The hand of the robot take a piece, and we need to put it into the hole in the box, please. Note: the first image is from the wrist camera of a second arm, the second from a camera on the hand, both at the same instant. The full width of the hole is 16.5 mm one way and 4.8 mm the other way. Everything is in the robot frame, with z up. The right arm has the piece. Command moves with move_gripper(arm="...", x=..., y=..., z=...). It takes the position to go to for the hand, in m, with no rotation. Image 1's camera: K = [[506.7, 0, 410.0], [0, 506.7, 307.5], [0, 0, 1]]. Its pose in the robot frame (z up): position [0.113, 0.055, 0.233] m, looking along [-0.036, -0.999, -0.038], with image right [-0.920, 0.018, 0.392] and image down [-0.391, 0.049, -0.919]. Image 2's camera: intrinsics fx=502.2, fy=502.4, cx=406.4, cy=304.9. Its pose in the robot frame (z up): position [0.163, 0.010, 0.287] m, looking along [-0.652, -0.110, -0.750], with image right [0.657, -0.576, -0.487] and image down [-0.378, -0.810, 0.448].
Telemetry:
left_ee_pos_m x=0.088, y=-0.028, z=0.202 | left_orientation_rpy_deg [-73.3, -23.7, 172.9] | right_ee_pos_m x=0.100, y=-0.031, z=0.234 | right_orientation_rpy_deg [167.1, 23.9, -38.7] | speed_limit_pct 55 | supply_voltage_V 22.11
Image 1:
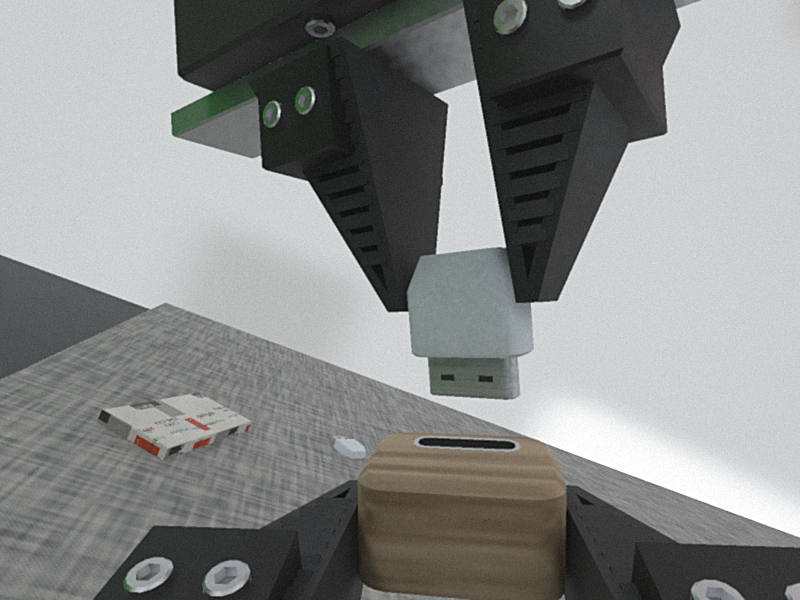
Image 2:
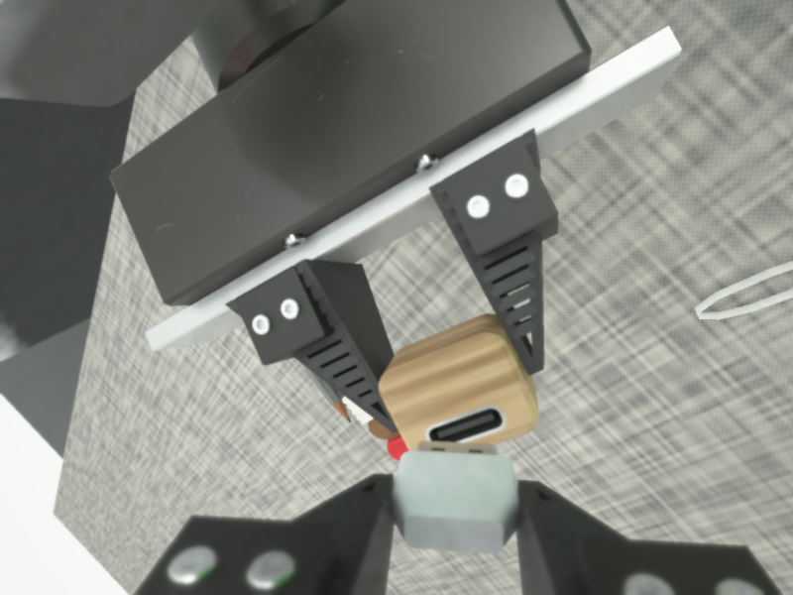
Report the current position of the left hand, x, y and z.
x=0.088, y=-0.028, z=0.202
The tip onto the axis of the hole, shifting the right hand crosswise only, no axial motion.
move_gripper(arm="right", x=0.101, y=-0.031, z=0.234)
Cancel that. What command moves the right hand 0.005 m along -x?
move_gripper(arm="right", x=0.095, y=-0.031, z=0.234)
